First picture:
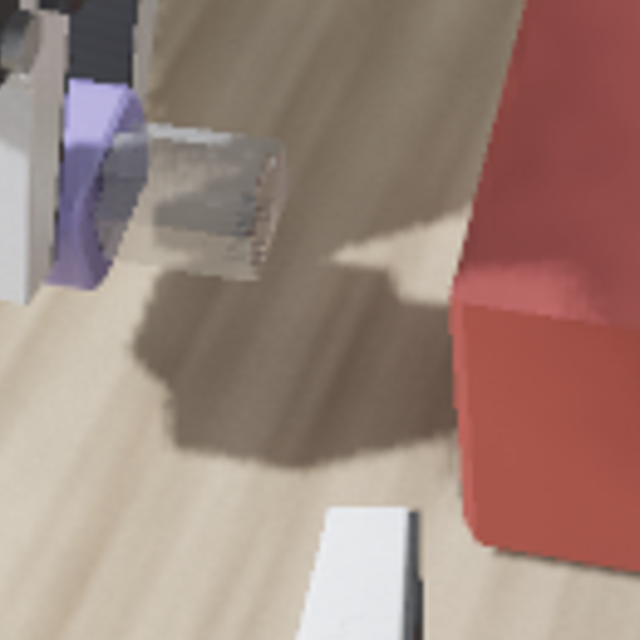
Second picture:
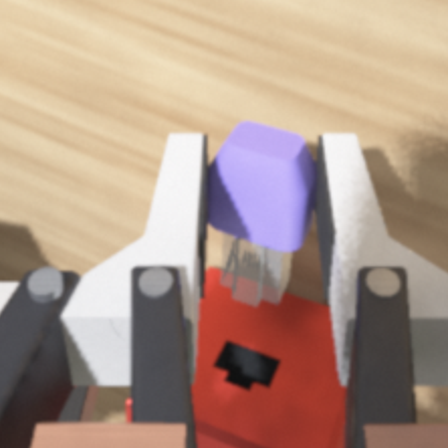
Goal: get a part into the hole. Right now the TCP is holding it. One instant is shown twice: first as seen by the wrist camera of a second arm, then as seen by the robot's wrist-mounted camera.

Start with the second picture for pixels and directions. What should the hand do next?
It's lined up and straight, so guide it straight in.
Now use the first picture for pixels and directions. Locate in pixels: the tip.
(270, 211)
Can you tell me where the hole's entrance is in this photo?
(494, 243)
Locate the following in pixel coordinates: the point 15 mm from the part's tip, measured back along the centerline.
(116, 189)
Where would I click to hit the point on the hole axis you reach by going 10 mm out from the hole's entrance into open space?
(387, 228)
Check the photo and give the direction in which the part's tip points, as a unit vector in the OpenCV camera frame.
[0.98, 0.14, -0.14]
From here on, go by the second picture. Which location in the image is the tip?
(254, 283)
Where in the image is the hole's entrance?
(247, 363)
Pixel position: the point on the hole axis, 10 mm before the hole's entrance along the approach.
(250, 326)
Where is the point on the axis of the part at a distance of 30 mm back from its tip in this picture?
(265, 153)
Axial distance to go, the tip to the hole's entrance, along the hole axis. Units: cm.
2.11 cm
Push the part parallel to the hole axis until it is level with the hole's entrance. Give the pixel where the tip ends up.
(248, 362)
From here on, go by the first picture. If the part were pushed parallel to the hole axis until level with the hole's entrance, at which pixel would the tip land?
(494, 244)
